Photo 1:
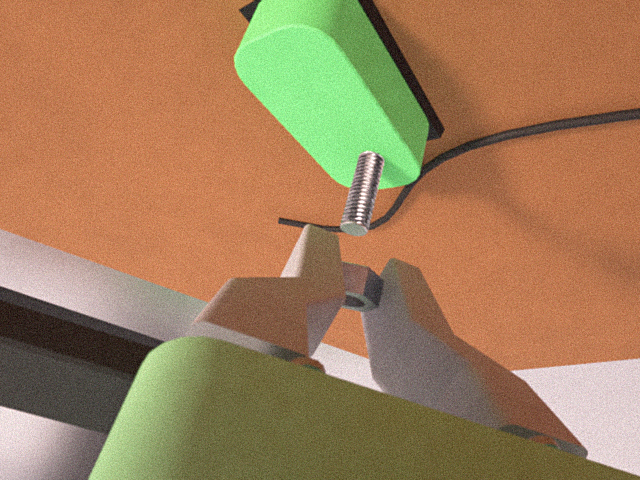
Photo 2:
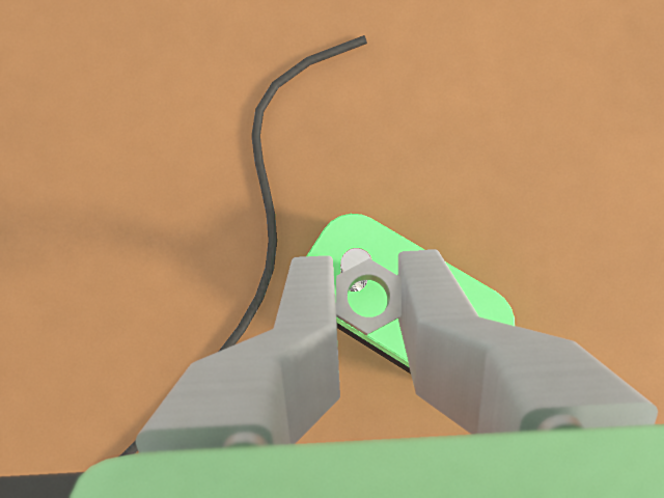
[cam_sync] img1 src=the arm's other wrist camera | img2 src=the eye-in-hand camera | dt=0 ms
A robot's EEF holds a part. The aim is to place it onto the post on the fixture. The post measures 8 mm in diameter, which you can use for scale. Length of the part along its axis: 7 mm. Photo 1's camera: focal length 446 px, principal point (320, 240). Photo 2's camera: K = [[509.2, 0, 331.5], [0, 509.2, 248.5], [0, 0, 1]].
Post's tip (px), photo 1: (353, 229)
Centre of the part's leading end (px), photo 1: (353, 273)
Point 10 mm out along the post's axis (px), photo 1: (345, 262)
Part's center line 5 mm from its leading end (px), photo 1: (348, 293)
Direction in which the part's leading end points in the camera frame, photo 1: [0.25, -0.88, 0.41]
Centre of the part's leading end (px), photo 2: (366, 299)
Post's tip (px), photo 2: (356, 262)
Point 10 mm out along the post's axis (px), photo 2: (357, 254)
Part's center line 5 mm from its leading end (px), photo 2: (368, 296)
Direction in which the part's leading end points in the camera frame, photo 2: [0.02, 0.22, 0.98]
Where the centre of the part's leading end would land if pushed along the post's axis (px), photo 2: (363, 308)
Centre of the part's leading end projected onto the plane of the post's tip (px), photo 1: (368, 213)
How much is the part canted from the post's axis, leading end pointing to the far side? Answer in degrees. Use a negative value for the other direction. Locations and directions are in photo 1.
0.0
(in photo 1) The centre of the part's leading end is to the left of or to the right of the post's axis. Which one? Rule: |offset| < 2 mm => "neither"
Right
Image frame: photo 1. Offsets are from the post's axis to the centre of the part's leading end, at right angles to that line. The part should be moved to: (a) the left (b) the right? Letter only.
a
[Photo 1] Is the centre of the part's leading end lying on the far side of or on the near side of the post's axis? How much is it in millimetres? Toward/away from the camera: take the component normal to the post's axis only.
Near side, 10.8 mm
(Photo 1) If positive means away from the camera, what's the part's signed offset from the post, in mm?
-10.8 mm
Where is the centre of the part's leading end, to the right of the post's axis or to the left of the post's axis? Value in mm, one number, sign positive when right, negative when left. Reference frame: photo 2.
1.5
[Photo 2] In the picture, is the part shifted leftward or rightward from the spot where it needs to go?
It's shifted rightward.
